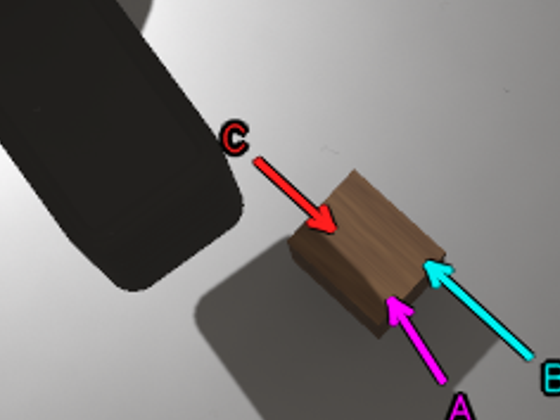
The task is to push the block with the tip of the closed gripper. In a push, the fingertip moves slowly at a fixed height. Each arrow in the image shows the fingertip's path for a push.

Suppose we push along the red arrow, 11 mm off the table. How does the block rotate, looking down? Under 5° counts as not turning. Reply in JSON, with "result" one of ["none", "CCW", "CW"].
{"result": "none"}
